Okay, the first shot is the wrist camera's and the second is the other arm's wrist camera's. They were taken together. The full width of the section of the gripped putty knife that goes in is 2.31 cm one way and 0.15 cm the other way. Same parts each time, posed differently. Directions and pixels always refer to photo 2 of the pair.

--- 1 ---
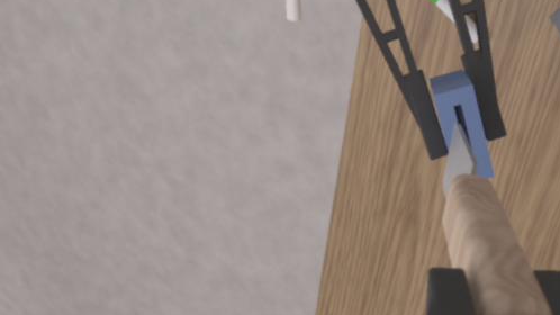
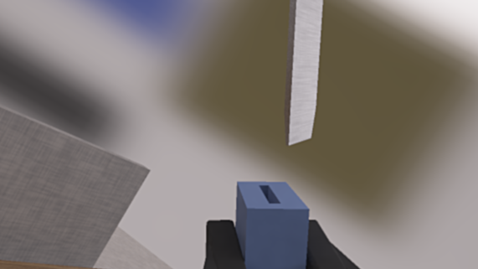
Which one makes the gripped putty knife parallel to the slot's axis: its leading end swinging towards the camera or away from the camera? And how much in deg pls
0°
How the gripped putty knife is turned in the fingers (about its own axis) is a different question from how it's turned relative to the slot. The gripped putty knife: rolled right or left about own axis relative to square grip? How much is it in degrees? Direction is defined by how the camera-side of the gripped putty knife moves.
Left, 8°
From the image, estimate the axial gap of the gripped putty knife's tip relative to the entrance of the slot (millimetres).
13.6 mm

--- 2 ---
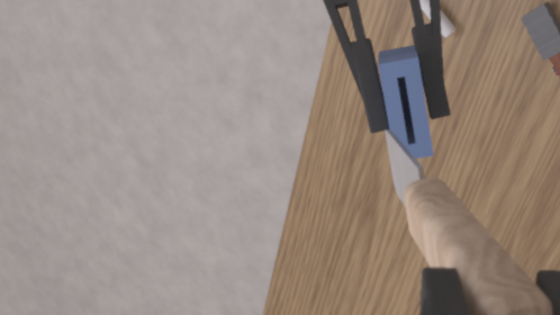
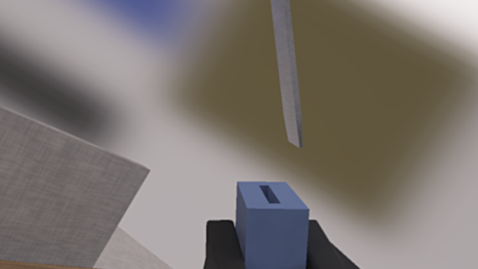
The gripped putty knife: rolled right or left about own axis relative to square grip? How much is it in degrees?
Right, 11°
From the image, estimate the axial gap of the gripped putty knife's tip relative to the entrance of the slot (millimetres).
11.5 mm

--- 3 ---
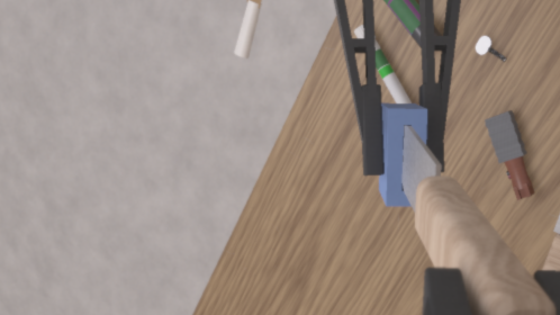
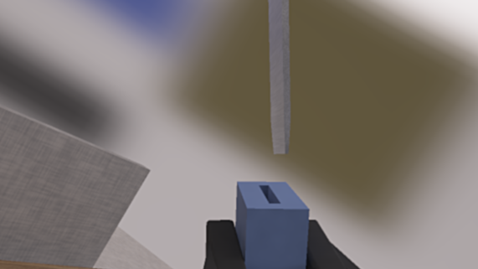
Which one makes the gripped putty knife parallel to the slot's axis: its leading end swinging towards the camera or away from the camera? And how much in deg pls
Away, 7°
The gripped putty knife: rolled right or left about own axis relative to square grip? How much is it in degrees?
0°
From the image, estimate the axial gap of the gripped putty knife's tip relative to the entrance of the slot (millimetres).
10.7 mm

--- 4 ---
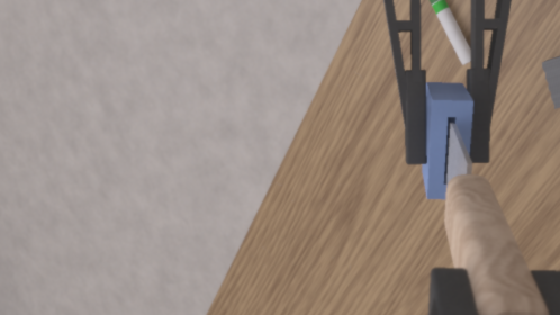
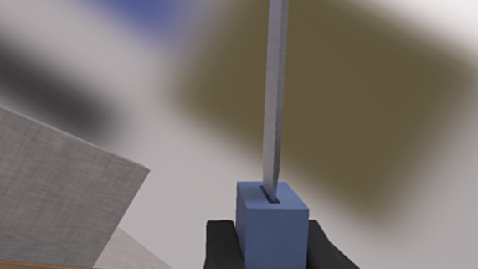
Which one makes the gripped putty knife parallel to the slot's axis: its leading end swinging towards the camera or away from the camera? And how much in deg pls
0°
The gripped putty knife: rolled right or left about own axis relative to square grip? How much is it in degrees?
0°
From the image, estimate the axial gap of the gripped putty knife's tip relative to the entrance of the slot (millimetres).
0.1 mm
